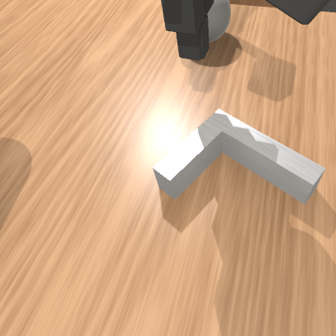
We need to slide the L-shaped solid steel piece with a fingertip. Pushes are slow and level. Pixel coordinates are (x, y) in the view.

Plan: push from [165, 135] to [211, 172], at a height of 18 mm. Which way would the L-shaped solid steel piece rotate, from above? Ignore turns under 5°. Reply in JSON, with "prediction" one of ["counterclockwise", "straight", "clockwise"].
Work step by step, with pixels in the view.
In the view, it goes mostly right.
The center of mass is at [233, 156].
The push's line passes below the center of mass.
Pushing right, below the center of mass, turns it counterclockwise.
Answer: {"prediction": "counterclockwise"}
